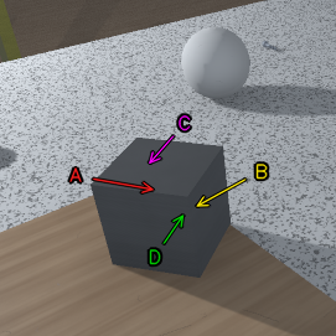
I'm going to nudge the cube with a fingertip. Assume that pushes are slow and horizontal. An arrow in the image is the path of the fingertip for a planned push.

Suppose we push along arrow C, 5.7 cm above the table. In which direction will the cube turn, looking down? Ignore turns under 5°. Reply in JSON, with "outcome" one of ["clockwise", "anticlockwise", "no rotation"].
{"outcome": "anticlockwise"}
